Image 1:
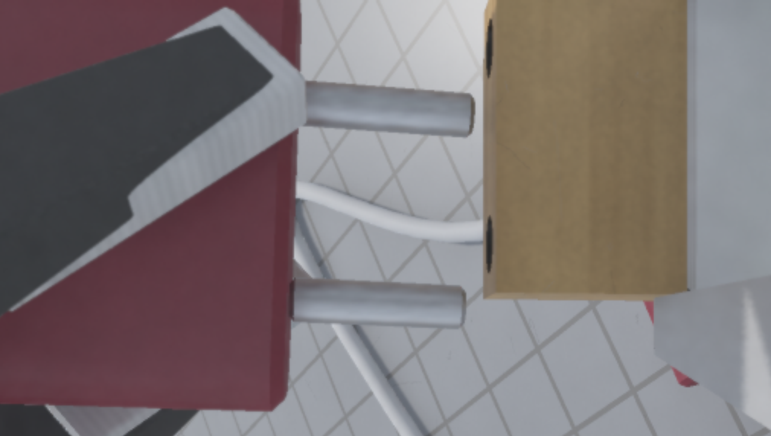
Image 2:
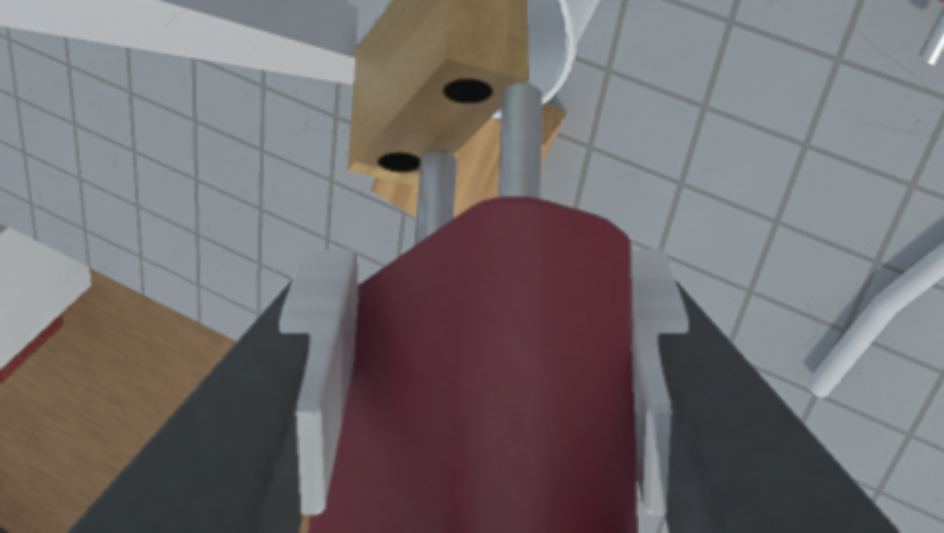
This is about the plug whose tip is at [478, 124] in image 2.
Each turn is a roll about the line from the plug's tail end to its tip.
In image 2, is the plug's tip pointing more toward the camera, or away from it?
Away

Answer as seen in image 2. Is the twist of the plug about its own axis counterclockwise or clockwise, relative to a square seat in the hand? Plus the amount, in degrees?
Clockwise, 29.8 degrees

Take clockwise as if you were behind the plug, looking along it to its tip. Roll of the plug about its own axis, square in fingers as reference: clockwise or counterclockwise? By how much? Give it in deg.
Clockwise, 29.8 degrees

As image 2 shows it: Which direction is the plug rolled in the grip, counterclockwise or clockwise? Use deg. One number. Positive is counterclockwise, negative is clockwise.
-29.8
